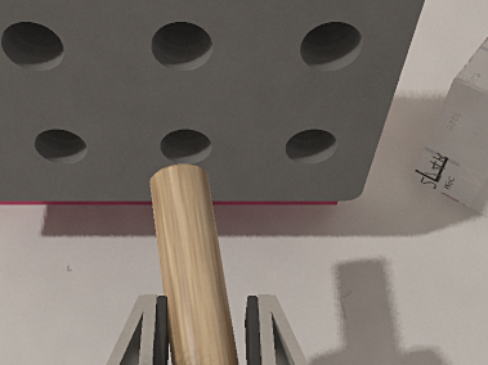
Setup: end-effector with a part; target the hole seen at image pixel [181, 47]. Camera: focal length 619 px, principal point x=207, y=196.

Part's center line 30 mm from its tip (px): x=203, y=351
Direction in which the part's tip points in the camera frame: [-0.15, -0.90, 0.42]
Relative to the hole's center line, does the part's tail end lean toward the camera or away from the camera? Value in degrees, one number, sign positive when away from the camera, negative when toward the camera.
12
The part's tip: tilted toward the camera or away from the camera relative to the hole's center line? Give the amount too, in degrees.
Toward, 12°
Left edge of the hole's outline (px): x=151, y=45
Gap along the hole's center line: 15.1 mm
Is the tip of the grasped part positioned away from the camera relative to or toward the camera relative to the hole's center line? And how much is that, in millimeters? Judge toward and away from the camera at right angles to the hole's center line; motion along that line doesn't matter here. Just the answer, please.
Away, 15.4 mm
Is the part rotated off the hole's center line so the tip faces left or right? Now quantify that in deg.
Left, 9°
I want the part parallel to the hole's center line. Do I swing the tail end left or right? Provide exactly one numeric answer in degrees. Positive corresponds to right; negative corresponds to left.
-9
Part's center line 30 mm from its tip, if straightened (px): x=172, y=339
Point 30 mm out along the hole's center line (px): x=176, y=189
